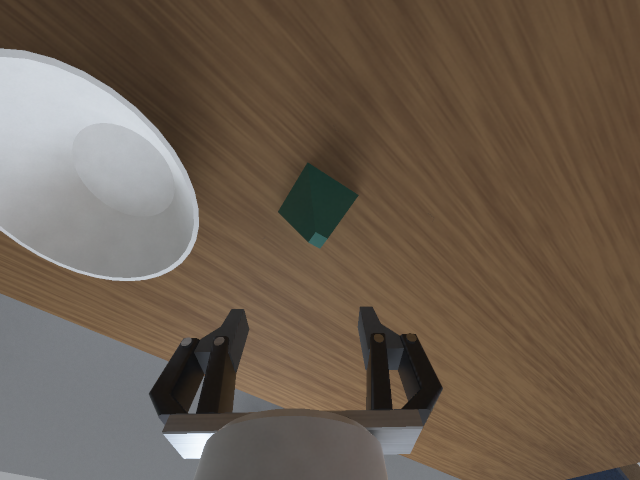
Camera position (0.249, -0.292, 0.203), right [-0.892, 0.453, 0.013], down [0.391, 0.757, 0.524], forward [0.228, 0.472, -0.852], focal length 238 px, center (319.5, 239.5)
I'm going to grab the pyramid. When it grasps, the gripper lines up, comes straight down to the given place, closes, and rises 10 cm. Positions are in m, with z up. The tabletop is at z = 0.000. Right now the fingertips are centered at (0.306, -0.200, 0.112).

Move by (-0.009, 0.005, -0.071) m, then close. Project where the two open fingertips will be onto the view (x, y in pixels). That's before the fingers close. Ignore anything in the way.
(281, 249) and (358, 248)

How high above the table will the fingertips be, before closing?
0.041 m

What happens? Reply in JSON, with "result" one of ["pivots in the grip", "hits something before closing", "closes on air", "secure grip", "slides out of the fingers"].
{"result": "slides out of the fingers"}

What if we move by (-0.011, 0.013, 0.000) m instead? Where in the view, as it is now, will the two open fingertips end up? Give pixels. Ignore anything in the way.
(275, 327) and (384, 324)

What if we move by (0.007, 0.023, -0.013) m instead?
(263, 327) and (358, 325)
